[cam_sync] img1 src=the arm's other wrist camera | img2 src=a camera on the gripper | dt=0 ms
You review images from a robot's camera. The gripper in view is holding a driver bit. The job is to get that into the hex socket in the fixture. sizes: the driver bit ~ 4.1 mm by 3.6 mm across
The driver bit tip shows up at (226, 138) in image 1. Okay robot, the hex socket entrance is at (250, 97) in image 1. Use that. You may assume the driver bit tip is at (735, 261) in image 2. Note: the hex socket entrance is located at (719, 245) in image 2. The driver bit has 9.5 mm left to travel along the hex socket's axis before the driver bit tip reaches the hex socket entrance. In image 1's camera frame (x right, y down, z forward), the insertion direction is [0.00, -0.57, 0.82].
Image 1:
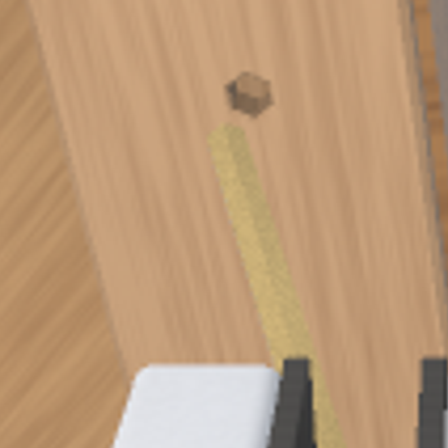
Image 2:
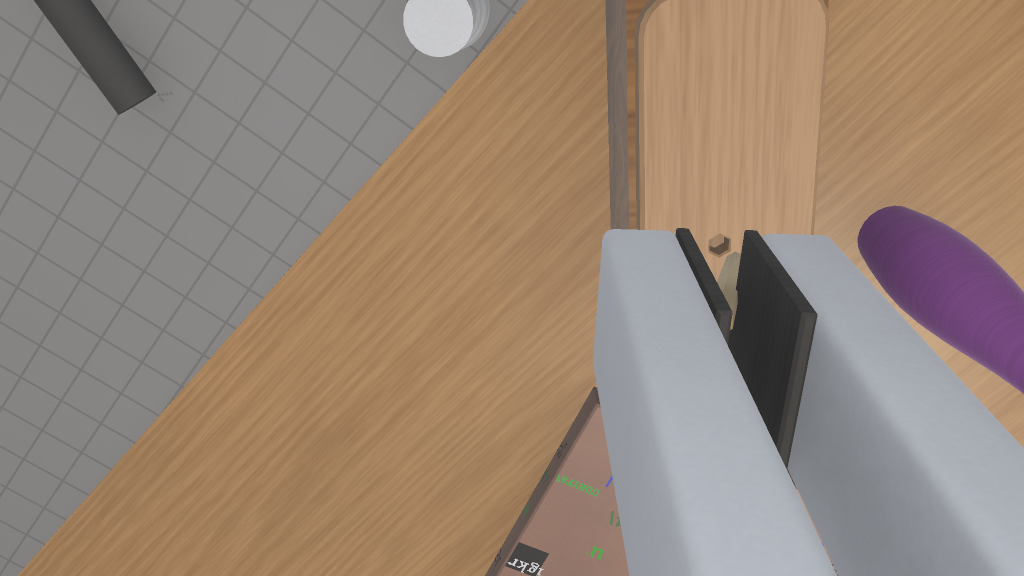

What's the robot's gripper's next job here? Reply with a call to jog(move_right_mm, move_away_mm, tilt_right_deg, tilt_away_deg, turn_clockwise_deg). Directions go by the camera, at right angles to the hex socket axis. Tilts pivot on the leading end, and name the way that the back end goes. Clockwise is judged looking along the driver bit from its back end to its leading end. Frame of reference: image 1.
jog(1.1, -0.5, -20, -7, 1)
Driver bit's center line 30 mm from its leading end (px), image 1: (293, 354)
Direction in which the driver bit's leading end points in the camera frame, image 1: [-0.28, -0.72, 0.63]
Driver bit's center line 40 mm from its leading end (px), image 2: (727, 290)
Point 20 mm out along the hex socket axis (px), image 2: (741, 281)
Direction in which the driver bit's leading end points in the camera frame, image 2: [0.28, -0.15, 0.95]
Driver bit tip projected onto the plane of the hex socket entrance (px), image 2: (725, 245)
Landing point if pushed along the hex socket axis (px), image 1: (237, 98)
